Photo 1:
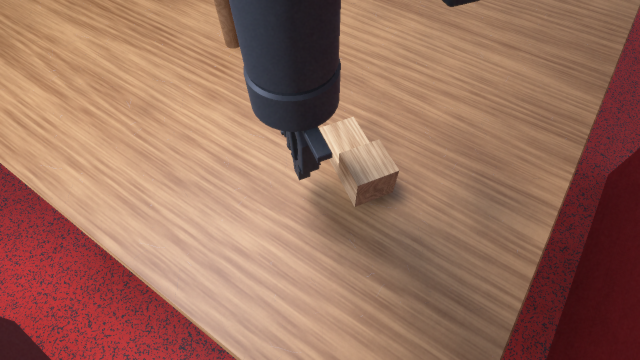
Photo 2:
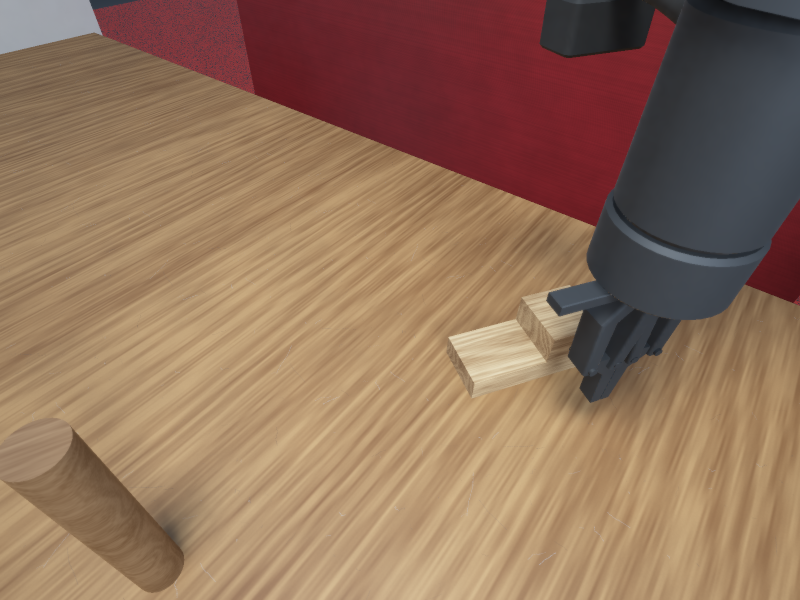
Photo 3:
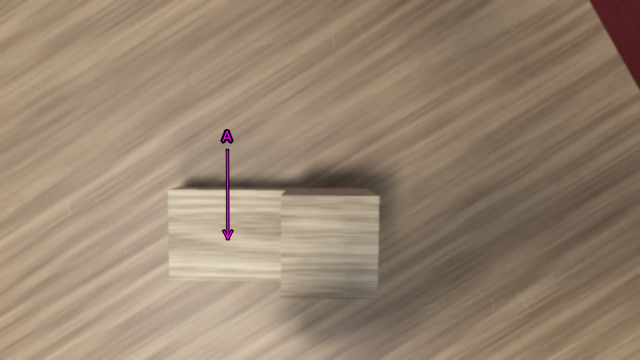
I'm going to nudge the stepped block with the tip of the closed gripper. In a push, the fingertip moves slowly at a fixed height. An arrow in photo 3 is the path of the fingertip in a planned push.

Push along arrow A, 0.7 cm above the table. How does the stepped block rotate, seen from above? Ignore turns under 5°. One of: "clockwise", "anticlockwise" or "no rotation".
anticlockwise
